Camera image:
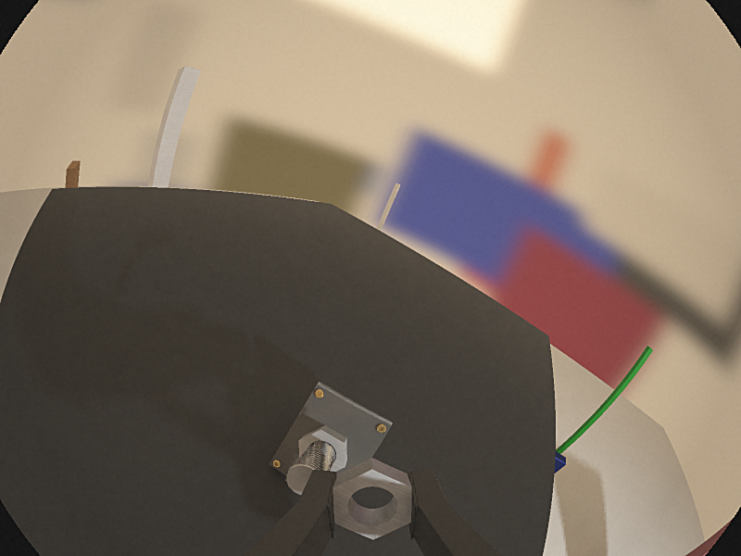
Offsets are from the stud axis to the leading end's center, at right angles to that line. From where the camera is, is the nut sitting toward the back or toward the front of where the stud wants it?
front
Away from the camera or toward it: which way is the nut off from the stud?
toward
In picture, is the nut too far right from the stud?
Yes
